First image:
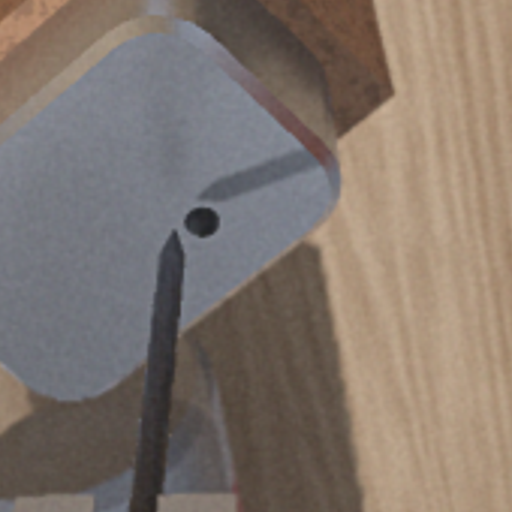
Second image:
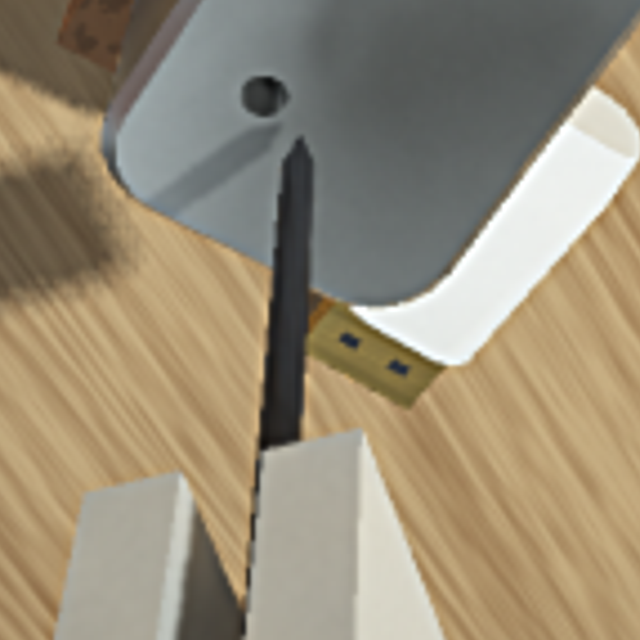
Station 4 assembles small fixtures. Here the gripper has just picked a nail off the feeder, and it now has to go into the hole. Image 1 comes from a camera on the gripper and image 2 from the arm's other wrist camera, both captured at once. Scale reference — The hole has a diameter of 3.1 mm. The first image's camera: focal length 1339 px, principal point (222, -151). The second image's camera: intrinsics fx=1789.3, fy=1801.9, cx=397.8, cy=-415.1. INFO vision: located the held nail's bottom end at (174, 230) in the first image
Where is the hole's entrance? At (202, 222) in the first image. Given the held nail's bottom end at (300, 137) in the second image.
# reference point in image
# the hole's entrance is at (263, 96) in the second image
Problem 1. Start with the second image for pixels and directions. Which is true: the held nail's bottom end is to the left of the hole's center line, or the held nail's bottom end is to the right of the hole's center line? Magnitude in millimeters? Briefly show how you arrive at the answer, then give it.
Leading end at (300, 137), hole at (263, 96)
Gap along the axis ≈ 3.1 mm
Pushed straight in, it lands at (303, 106)
Its miss has a component of 40.3 px right
Scale that way ≈ 15.62 px/mm
Offset = 40.3 / 15.62 = 2.6 mm
Answer: 2.6 mm right

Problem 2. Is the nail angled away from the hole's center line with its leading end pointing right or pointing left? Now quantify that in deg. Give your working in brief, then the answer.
Leading end at (300, 137)
20 mm back along its center line: (285, 364)
If it were straight, that would be at (279, 380)
The difference has a component of 4.2 px right
At about 19.28 px/mm, that's 4.2 / 19.28 = 0.2 mm
Its tail end leans asin(0.2 / 20) = 1° that way, so its leading end points left
Answer: 1° left

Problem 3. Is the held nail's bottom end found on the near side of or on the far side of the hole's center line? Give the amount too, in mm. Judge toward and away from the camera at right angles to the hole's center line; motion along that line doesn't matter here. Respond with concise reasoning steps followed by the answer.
The second image: leading end at (300, 137), hole at (263, 96)
The first image: leading end at (174, 230), hole at (202, 222)
Let g be the gap along the axis, d the offset away from the second image's camera, and s the offset to the right in the second image
s ≈ 2.6 mm
In the second image it looks 2.2 mm out along the axis: 0.59 g + 0.81 d - 0.01 s = 2.2
In the first image it looks 0.7 mm out along the axis: 0.58 g - 0.76 d - 0.28 s = 0.7
Solving: g = 3.1 mm, d = 0.5 mm
Answer: 0.5 mm to the far side

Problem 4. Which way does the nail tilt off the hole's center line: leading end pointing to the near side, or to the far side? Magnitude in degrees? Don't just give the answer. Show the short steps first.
If it were straight, the nail would be seen about 37° from end-on
It's seen about 34° from end-on
Its tail end leans 37 - 34 = 3° to the near side, so its leading end points to the far side
Answer: 3° to the far side

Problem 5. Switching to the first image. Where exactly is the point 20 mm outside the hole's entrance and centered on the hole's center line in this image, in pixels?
(197, 391)

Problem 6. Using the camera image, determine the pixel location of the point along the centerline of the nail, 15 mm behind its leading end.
(160, 364)

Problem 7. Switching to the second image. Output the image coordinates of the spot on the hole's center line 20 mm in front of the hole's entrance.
(235, 324)

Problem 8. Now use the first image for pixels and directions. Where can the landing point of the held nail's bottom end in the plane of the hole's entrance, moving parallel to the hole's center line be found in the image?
(176, 208)

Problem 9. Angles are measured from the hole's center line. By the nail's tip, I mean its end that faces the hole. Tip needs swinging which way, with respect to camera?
Away from the camera.

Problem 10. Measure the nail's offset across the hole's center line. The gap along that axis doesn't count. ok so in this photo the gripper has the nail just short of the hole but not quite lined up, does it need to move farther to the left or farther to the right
farther to the right

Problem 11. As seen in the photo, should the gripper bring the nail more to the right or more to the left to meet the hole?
It should bring it more to the right.
